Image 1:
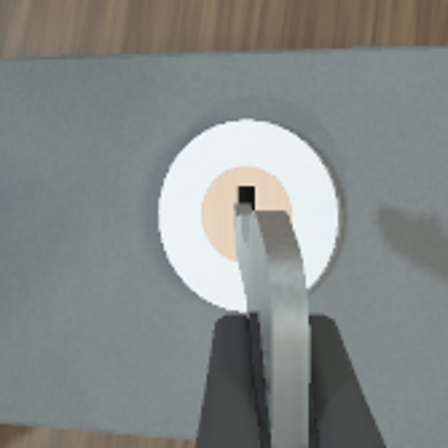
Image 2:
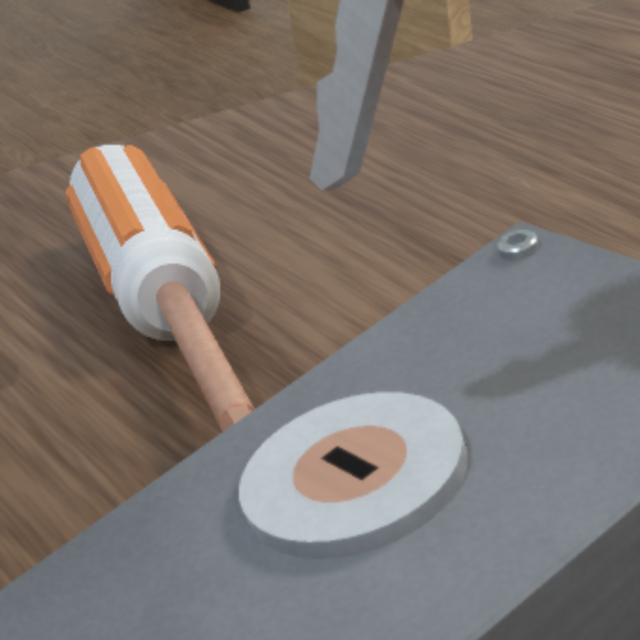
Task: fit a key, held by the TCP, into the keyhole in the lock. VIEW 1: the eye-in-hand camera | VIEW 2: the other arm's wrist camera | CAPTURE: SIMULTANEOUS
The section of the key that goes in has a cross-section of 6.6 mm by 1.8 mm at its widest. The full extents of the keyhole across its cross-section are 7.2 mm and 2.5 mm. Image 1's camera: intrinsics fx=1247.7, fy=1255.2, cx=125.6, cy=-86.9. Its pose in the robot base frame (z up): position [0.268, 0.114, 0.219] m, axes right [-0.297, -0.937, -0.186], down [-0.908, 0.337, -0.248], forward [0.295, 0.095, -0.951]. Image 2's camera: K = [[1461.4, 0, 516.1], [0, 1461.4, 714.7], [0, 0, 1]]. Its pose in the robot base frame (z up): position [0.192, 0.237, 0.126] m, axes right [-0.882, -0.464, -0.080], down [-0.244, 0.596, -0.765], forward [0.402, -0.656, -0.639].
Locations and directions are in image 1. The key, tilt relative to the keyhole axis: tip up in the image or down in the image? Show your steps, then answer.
Tip at [241, 212]
30 mm back along its center line: [274, 338]
If it were straight, that would be at [145, 204]
The difference has a component of 134.0 px down in the image
At about 12.04 px/mm, that's 134.0 / 12.04 = 11.1 mm
Its tail end leans asin(11.1 / 30) = 22° that way, so its tip points up in the image
Final answer: up
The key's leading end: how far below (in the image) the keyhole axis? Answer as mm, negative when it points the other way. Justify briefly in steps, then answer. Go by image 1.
Tip at [241, 212], keyhole at [246, 214]
Gap along the axis ≈ 28.1 mm
Pushed straight in, it lands at [303, 218]
Its miss has a component of 4.6 px down in the image
Scale that way ≈ 7.9 px/mm
Offset = 4.6 / 7.9 = 0.6 mm
Final answer: 0.6
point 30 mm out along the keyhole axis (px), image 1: [169, 207]
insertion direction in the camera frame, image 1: [0.37, 0.24, 0.90]
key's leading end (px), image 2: [323, 183]
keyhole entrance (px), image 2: [349, 463]
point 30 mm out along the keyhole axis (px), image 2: [251, 204]
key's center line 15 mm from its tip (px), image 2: [360, 28]
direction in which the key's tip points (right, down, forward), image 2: [-0.31, 0.63, 0.71]
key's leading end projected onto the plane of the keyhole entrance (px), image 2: [404, 424]
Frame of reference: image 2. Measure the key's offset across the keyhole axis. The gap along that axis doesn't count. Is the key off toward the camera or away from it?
away
